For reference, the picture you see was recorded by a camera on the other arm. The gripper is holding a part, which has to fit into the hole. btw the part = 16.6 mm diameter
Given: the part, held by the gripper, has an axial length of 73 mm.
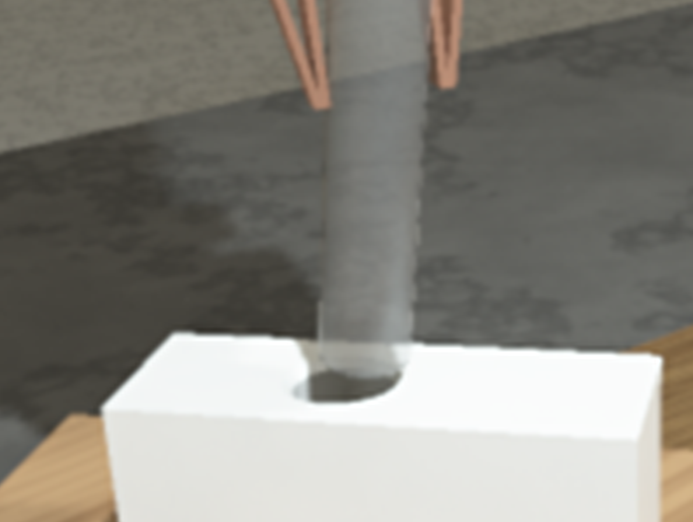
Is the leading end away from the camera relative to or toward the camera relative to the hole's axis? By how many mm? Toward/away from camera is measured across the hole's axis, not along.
toward, 2.0 mm
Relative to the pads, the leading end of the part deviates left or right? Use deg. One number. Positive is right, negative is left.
-9
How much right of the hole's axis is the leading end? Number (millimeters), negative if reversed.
+4.2
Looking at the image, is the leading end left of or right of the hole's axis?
right
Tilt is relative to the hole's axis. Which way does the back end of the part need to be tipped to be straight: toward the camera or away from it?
The back end needs to be tipped away from the camera.
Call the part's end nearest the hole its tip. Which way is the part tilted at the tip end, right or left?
Left
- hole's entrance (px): [342, 379]
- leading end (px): [364, 358]
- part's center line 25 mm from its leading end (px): [369, 230]
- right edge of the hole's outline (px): [392, 375]
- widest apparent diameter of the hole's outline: 102 px
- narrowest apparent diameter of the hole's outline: 41 px
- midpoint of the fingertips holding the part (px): [381, 94]
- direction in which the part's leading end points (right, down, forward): [-0.07, 0.85, 0.53]
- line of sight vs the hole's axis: 66 degrees
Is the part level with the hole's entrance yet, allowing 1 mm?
no
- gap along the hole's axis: 4.7 mm
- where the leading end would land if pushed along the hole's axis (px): [365, 382]
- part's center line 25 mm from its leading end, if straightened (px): [353, 224]
